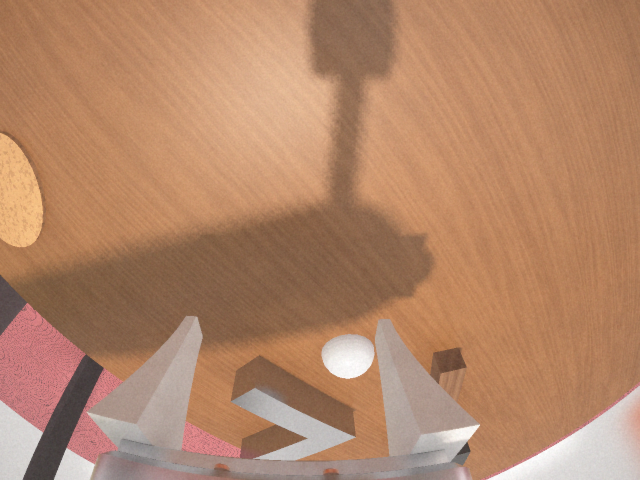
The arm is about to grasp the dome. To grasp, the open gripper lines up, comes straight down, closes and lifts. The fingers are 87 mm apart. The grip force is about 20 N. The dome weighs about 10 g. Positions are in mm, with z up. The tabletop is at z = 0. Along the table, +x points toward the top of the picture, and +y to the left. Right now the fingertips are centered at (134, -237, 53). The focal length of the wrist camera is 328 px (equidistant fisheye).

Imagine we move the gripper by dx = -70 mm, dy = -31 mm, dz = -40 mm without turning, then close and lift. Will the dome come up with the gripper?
No

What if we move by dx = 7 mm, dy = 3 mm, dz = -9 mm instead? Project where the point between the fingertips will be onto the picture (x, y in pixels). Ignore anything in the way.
(279, 306)

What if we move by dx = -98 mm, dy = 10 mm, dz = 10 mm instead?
(281, 438)
